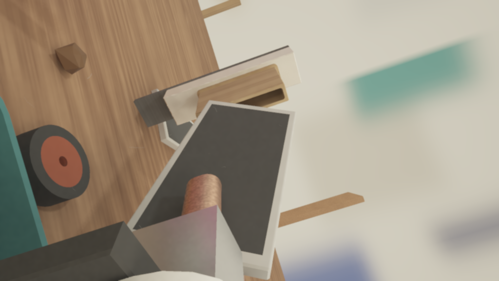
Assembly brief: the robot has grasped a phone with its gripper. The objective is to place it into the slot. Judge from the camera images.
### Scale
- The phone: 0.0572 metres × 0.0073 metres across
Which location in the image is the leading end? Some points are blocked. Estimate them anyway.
(251, 110)
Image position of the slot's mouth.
(242, 107)
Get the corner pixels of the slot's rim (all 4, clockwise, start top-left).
(199, 115), (282, 87), (285, 98), (204, 126)
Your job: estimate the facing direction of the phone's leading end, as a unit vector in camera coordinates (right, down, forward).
[0.20, -0.58, 0.79]
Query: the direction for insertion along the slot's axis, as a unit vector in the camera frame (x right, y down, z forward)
[-0.08, -0.48, 0.87]
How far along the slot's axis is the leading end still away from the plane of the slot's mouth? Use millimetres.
8 mm
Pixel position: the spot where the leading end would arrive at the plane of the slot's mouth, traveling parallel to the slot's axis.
(250, 105)
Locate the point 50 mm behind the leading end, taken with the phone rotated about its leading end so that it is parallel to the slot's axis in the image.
(259, 149)
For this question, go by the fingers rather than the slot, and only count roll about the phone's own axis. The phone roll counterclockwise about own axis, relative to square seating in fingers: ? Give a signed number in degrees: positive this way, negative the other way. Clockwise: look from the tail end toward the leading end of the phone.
-21
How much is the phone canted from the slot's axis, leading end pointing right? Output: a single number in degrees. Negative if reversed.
17
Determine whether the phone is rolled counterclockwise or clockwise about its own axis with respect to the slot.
clockwise
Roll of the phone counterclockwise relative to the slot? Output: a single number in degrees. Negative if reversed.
-21
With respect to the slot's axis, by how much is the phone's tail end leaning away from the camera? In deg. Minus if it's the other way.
5
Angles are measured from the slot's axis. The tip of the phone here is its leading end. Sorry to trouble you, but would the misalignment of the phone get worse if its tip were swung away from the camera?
No
